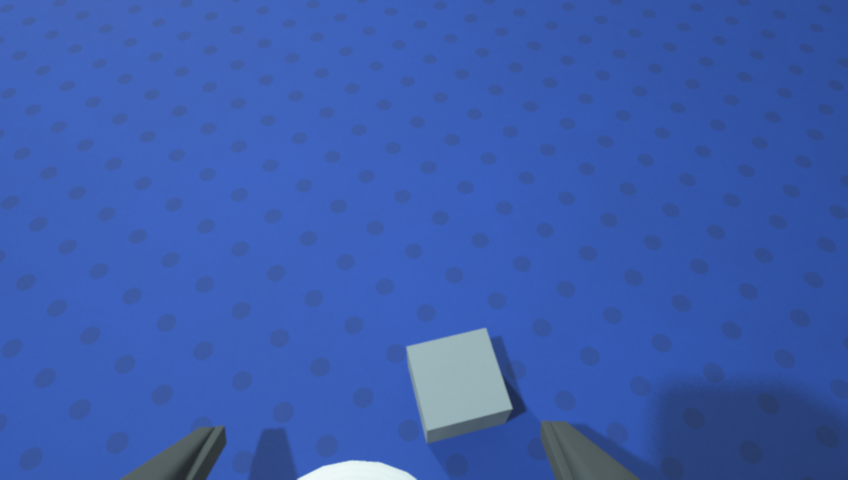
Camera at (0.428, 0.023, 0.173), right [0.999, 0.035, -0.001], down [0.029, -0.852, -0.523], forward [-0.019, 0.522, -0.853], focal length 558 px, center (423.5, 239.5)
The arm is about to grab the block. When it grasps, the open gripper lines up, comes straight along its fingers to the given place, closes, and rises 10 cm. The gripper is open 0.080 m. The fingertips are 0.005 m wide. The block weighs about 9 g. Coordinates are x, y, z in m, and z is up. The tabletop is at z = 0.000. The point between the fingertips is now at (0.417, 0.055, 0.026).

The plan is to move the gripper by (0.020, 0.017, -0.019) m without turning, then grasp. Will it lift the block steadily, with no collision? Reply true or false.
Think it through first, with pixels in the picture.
Open fingertips: (323, 390) and (590, 386)
Their height above the table: 0.007 m
Way in: clear.
The fingers overlap it by 0.017 m from their tips.
Width at the pads: 0.026 m
Once gripped, the pads press on it about 5° from head-on.
Weight: about 9 g
Center of mass: (456, 385)
The pads can hold that.
Answer: true

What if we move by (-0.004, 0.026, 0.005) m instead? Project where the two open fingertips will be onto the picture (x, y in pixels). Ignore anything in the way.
(226, 331) and (521, 327)

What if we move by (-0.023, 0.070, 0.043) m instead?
(147, 108) and (460, 104)

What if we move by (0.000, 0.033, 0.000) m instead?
(251, 315) and (531, 311)

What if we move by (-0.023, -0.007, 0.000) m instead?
(129, 460) and (450, 454)

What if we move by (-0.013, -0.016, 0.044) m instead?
(54, 471) and (518, 463)

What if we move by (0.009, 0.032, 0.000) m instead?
(284, 318) and (565, 313)

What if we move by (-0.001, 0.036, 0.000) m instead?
(249, 306) and (527, 302)
